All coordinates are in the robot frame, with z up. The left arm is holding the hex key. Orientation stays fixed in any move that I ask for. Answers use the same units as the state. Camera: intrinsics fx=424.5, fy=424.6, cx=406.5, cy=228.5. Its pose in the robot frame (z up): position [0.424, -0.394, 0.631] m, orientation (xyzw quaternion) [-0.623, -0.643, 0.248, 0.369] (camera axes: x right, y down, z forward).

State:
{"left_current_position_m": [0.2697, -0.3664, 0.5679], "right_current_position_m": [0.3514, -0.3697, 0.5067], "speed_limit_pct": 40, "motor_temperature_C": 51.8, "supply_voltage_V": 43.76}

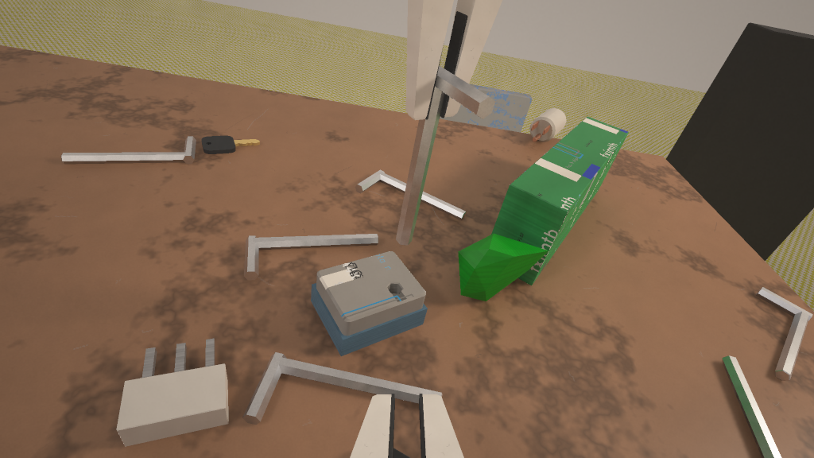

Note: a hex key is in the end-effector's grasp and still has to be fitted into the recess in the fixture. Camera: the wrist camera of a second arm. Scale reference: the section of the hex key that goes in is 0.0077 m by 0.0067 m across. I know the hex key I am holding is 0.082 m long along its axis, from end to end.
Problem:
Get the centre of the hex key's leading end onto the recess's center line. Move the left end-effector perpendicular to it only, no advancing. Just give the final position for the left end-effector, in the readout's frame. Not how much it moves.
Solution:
[0.2704, -0.3660, 0.5679]

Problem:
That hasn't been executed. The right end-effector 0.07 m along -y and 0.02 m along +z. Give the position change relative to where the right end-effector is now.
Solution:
[0.0000, -0.0700, 0.0200]
